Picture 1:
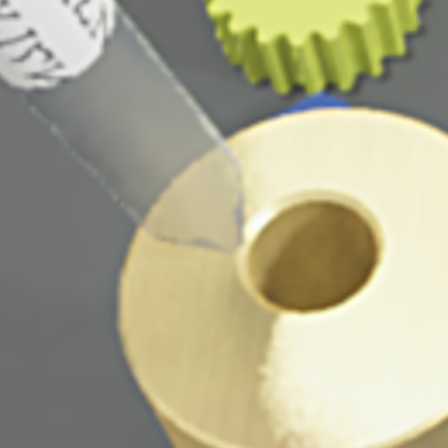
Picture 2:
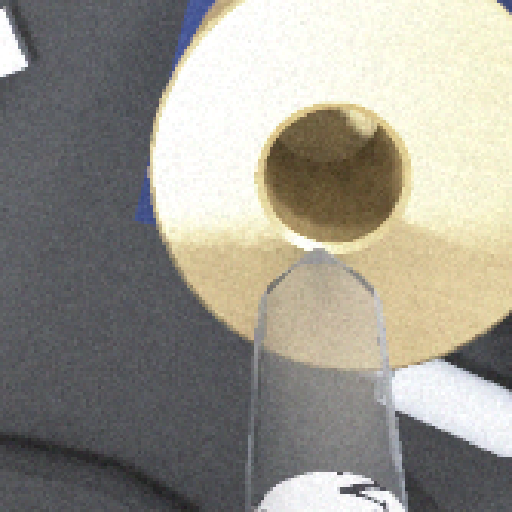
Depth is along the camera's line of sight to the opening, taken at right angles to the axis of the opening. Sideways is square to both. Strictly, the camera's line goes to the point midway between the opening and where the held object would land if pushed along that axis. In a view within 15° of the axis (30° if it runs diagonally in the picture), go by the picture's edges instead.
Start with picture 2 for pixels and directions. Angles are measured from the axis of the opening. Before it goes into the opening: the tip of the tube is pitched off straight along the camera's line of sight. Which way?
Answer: Toward the lens
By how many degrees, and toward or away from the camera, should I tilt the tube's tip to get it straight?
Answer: 11 degrees, away from the camera.
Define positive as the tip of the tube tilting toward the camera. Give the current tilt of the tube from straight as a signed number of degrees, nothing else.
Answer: 11
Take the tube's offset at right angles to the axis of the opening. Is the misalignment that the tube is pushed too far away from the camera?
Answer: Yes
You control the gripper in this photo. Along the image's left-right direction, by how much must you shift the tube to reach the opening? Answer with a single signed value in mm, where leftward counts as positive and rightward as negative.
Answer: -2.9 mm
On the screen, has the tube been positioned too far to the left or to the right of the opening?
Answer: It has been positioned too far to the left.
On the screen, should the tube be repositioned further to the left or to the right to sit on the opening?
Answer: It should be repositioned further to the right.
